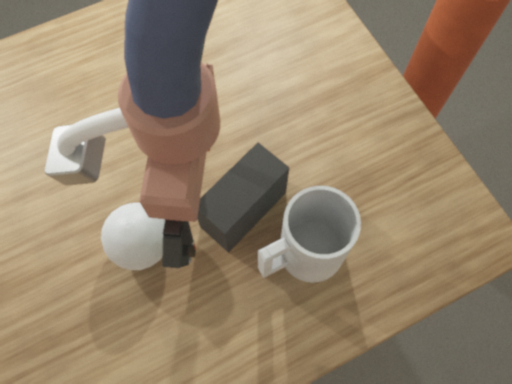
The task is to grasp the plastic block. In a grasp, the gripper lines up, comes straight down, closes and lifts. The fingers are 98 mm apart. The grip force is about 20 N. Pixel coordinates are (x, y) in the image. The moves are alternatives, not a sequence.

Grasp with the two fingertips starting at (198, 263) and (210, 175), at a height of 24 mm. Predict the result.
It slips out as the fingers close.

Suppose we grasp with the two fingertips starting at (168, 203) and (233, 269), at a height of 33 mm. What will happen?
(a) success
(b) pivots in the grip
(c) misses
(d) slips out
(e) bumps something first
c
